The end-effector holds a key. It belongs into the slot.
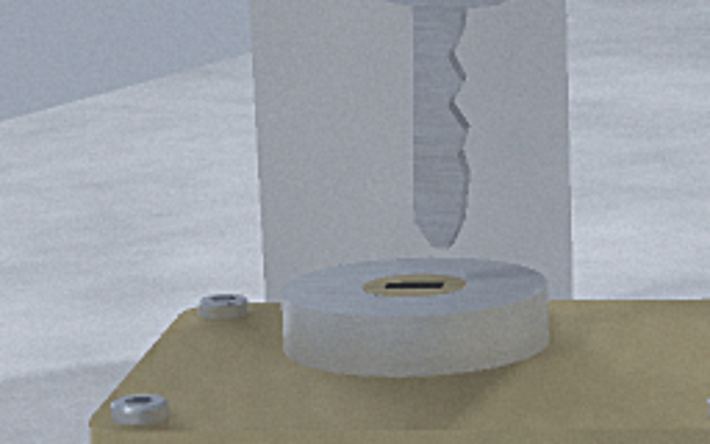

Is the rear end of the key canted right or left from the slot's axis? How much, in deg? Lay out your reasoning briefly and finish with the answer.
Tip at (443,245)
20 mm back along its center line: (442,75)
If it were straight, that would be at (436,74)
The difference has a component of 5.6 px right
At about 8.71 px/mm, that's 5.6 / 8.71 = 0.6 mm
Its rear end leans asin(0.6 / 20) = 2° that way, so its tip points left
So: right, 2 deg
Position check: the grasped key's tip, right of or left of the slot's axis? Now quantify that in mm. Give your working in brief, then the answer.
Tip at (443,245), slot at (414,285)
Gap along the axis ≈ 4.3 mm
Pushed straight in, it lands at (444,281)
Its miss has a component of 30.0 px right
Scale that way ≈ 8.57 px/mm
Offset = 30.0 / 8.57 = 3.5 mm
So: right, 3.5 mm
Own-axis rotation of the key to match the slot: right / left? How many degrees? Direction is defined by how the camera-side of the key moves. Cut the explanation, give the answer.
right, 10 deg
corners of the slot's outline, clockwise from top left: (387,282), (444,282), (441,288), (384,288)
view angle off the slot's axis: 77 deg
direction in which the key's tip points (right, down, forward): [0.00, 0.96, 0.28]
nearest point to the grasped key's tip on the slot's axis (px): (413,249)
